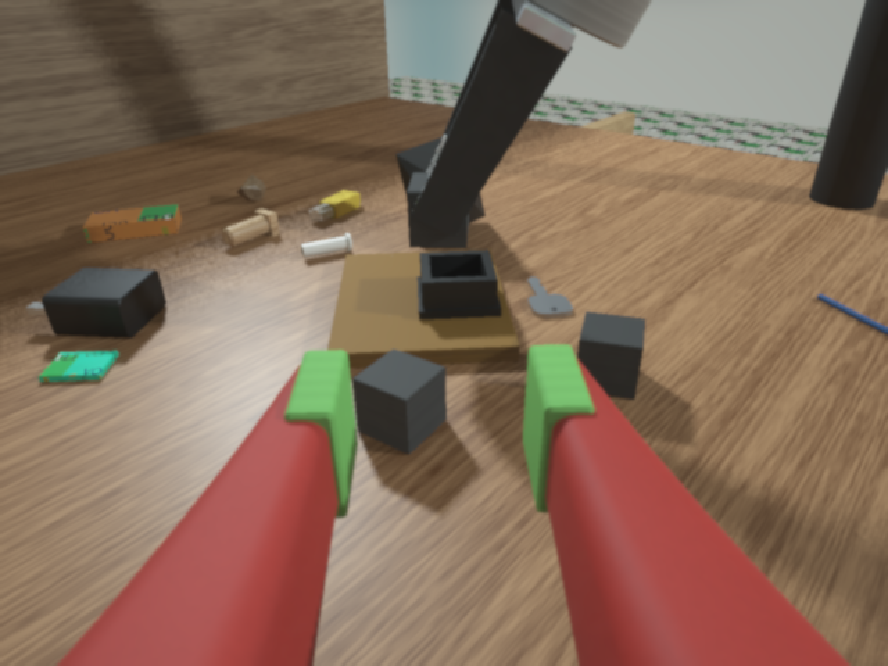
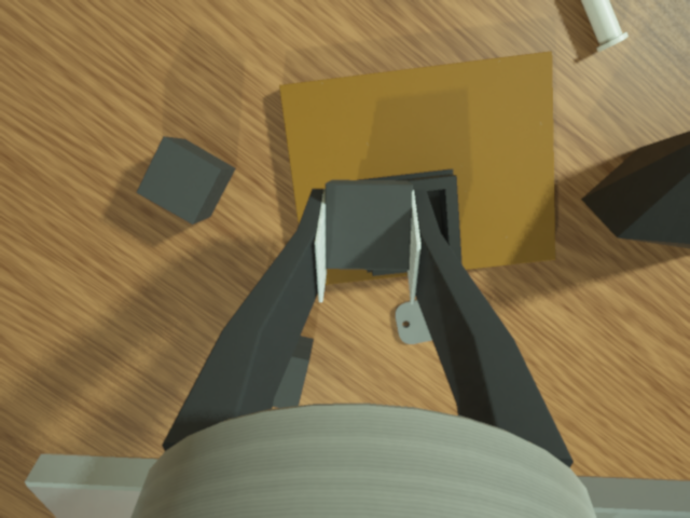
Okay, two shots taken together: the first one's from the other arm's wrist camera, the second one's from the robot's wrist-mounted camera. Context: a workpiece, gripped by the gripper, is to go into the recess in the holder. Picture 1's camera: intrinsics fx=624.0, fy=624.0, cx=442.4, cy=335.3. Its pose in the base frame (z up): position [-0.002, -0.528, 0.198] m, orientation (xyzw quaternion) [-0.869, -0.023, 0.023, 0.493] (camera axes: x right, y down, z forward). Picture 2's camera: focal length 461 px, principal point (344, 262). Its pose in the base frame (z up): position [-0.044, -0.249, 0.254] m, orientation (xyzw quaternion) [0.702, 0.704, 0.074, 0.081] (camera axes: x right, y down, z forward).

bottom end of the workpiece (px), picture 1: (440, 236)
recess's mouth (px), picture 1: (456, 265)
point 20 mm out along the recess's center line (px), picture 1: (456, 230)
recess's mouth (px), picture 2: (413, 227)
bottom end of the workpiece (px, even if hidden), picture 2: (368, 217)
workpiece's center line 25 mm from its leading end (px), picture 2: (367, 226)
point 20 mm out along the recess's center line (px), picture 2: (420, 234)
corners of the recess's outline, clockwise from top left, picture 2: (376, 196), (445, 188), (450, 256), (382, 264)
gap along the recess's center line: 24.6 mm
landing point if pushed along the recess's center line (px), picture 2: (365, 209)
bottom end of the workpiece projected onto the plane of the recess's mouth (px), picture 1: (441, 282)
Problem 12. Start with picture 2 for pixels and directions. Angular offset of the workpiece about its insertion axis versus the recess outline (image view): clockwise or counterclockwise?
clockwise
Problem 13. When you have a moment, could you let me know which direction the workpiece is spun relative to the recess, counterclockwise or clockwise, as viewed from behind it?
Clockwise
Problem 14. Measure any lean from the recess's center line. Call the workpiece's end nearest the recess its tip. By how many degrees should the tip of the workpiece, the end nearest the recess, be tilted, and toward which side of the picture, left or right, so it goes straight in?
2° to the left
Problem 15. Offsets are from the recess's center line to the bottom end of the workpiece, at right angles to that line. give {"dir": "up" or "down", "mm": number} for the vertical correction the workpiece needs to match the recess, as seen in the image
{"dir": "down", "mm": 7.3}
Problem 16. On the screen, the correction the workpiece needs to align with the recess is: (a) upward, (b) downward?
(b) downward
